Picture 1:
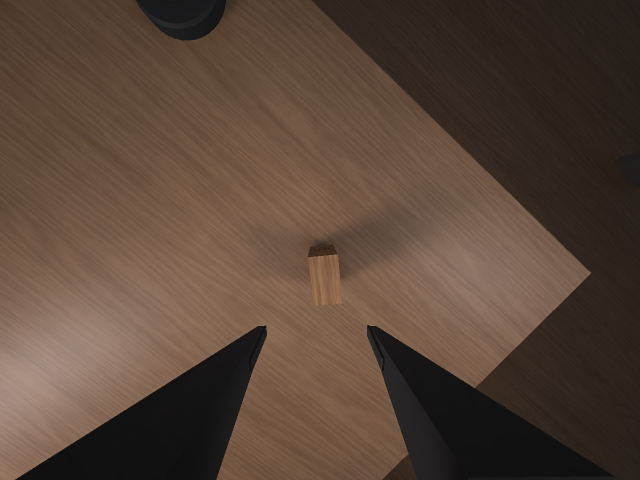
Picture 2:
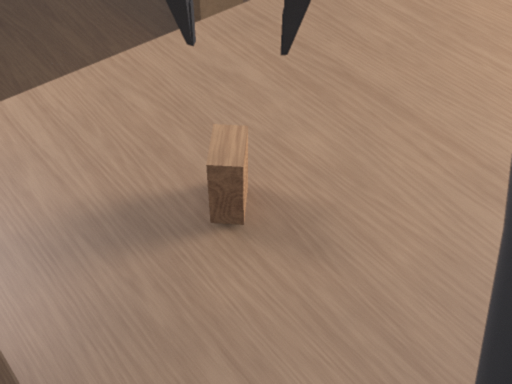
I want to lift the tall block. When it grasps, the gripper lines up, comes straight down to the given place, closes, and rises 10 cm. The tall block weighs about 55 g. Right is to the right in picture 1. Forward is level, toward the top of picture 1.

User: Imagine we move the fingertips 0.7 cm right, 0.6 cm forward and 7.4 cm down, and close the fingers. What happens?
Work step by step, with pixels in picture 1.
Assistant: Open fingertips: (291, 283) and (358, 283)
Their height above the table: 7.9 cm
Way in: clear.
Between the pads: nothing. They close 1.0 cm short of it.
Answer: The fingers miss it, and close on air.
